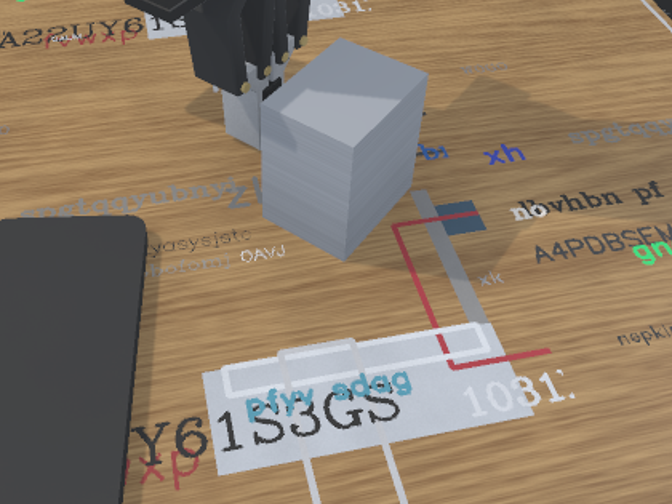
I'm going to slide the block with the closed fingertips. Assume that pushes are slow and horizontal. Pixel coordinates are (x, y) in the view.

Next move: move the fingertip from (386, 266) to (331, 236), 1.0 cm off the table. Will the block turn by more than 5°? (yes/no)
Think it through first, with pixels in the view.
In the view, it goes mostly left.
The center of mass is at (341, 148). Projected to the push's height, it's at (339, 185).
The push's line passes below the center of mass.
Pushing left, below the center of mass, turns it clockwise.
Answer: yes
